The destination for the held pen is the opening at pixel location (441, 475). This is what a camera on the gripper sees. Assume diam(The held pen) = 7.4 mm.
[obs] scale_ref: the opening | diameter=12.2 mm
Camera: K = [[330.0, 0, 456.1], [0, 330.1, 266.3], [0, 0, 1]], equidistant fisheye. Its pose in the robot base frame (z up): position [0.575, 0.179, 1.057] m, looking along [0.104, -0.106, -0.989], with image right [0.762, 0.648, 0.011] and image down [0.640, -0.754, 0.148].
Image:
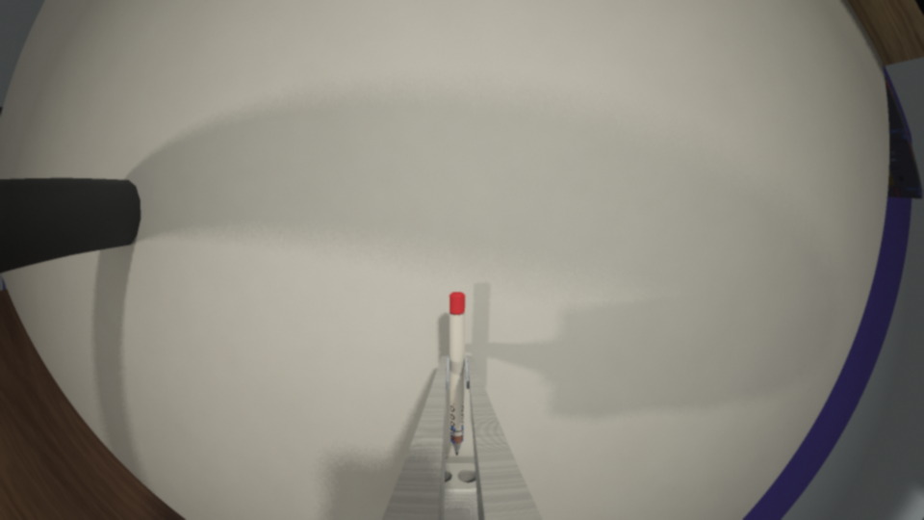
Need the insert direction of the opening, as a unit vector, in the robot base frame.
[0.64, -0.77, 0.00]
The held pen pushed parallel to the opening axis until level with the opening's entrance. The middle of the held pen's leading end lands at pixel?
(456, 475)
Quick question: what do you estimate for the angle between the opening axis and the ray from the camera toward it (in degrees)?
45
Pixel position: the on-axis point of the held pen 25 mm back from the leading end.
(456, 421)
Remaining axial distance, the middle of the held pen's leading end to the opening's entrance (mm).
17 mm
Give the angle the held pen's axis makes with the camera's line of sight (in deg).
48
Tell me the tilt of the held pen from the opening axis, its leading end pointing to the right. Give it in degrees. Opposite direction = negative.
1
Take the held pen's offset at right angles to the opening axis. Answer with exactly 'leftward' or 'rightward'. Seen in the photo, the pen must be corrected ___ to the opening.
leftward
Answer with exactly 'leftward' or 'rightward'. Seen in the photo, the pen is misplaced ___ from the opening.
rightward
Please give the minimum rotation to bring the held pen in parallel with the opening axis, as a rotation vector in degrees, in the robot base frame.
[-1, -1, -1]
